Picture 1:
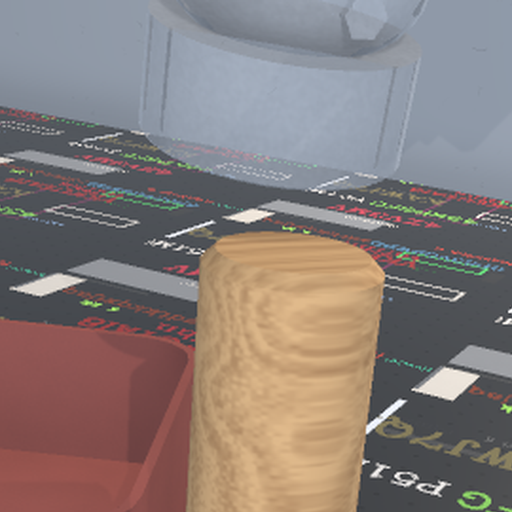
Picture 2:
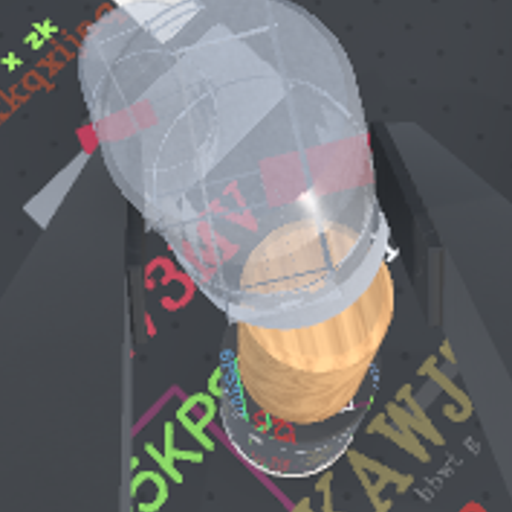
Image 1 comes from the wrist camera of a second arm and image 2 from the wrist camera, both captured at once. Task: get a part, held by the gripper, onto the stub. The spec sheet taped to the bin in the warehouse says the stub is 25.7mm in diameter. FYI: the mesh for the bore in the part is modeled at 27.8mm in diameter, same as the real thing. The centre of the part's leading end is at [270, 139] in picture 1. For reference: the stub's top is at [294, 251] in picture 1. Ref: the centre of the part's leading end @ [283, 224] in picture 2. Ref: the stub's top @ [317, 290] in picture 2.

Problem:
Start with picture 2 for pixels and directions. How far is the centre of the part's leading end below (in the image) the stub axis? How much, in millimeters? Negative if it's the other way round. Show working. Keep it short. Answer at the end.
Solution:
Bottom at [283, 224], stub at [317, 290]
Gap along the axis ≈ 16.0 mm
Pushed straight on, it lands at [279, 252]
Its miss has a component of 39.2 px up in the image
Scale that way ≈ 5.92 px/mm
Offset = 39.2 / 5.92 = 6.6 mm
Answer: -6.6

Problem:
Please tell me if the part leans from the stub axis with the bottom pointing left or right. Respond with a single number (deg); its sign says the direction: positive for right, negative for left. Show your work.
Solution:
Bottom at [283, 224]
50 mm back along its center line: [227, 113]
If it were straight, that would be at [298, 106]
The difference has a component of 70.9 px left
At about 8.11 px/mm, that's 70.9 / 8.11 = 8.7 mm
Its rear end leans asin(8.7 / 50) = 10° that way, so its bottom points right
Answer: 10

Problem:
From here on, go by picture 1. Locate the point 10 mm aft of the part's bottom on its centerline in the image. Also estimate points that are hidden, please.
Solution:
[282, 59]

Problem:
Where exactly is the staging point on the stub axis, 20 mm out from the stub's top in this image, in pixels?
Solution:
[307, 101]

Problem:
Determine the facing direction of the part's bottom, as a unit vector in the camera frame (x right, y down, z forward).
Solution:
[-0.17, 0.82, 0.55]

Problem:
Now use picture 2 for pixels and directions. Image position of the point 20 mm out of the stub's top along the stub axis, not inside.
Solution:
[325, 258]

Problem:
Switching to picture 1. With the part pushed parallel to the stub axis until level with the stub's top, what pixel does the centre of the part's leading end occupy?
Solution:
[261, 263]

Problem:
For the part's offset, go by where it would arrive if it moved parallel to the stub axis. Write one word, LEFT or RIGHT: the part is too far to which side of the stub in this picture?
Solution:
LEFT

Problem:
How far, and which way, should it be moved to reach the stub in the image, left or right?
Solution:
4.3 mm right
